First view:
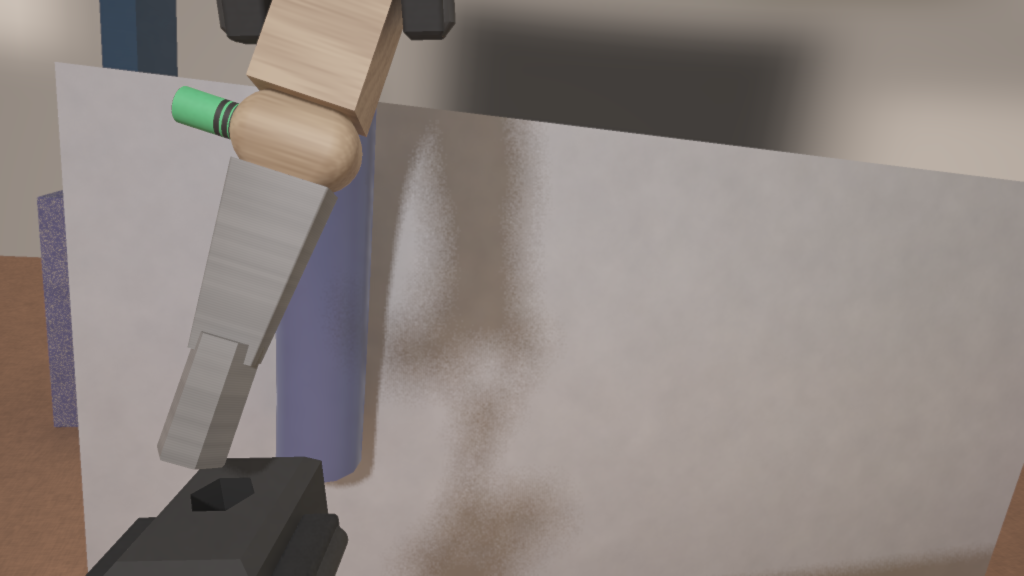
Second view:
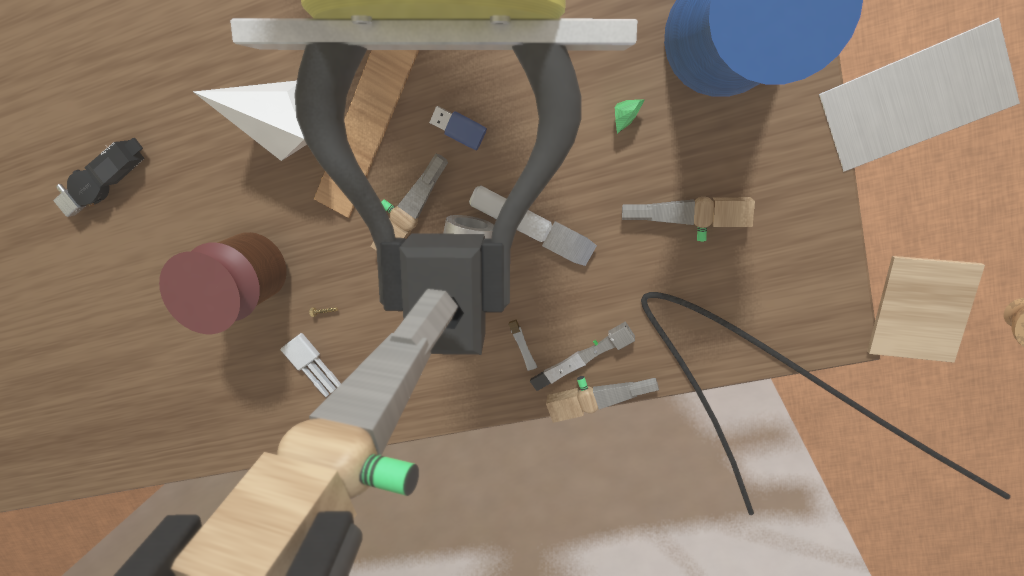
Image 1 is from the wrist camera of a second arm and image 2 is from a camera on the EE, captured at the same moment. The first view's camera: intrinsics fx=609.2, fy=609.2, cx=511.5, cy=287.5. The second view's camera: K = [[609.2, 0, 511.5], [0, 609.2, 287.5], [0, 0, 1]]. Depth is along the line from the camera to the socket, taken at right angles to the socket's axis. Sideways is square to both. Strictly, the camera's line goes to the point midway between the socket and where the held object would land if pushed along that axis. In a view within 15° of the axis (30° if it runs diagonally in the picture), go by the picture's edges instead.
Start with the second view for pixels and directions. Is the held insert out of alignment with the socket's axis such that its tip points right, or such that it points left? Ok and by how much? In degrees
right, 9.4°
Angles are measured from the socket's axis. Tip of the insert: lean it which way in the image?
Left
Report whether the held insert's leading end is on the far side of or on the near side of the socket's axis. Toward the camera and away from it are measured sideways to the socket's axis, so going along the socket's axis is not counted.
near side
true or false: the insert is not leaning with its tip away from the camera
true
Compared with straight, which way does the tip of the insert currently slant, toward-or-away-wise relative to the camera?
Toward the camera
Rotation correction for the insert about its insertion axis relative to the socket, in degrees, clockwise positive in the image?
+3.4
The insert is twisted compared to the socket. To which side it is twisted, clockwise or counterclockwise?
Counterclockwise
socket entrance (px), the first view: (222, 493)
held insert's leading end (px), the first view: (189, 458)
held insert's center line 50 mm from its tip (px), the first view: (294, 154)
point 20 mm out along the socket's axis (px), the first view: (203, 384)
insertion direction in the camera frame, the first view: [0.03, 0.96, 0.27]
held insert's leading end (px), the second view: (440, 303)
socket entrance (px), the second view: (444, 313)
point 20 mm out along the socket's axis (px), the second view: (434, 339)
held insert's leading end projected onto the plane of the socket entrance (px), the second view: (445, 291)
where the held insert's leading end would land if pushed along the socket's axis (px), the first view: (201, 517)
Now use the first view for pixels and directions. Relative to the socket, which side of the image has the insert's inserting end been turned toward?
Left
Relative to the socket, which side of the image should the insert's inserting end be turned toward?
Right
